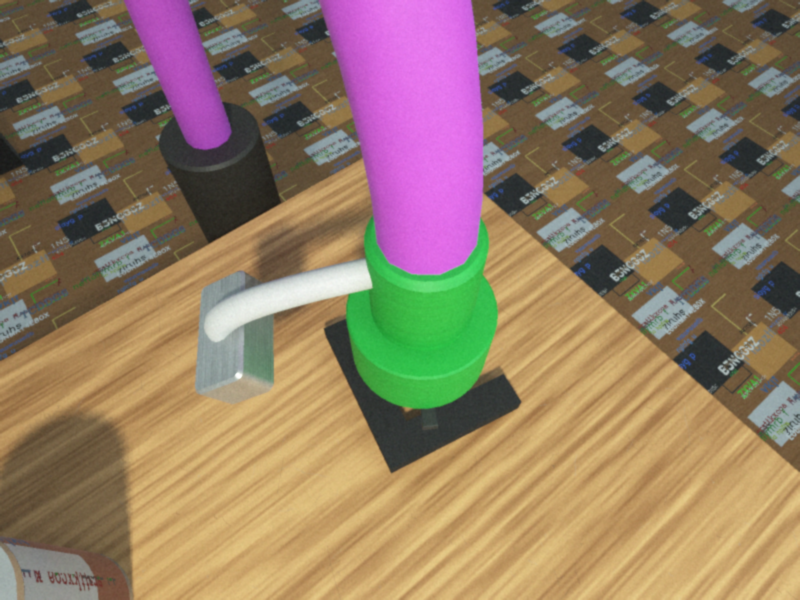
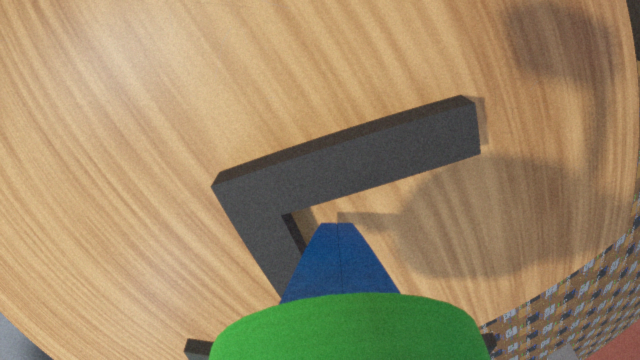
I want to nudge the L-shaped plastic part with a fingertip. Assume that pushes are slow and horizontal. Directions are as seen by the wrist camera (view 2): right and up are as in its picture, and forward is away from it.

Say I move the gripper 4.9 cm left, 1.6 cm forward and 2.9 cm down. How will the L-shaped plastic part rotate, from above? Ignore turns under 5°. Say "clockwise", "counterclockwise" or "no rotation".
clockwise

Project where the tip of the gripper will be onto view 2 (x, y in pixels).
(242, 273)
